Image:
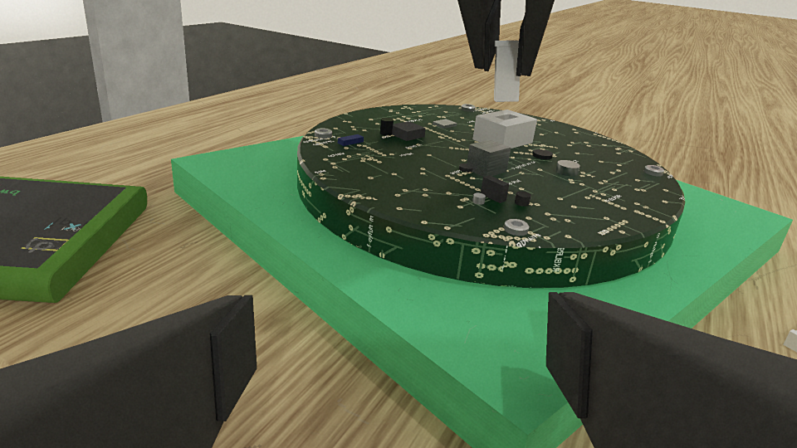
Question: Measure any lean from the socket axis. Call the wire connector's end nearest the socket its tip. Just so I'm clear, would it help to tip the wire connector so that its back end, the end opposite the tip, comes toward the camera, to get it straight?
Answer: Yes

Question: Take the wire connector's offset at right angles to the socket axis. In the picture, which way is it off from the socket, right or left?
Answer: left

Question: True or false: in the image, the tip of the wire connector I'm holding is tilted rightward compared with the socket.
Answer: True

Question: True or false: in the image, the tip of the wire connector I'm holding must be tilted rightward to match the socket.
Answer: False

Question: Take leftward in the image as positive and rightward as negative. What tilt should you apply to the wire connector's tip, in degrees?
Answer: 8°
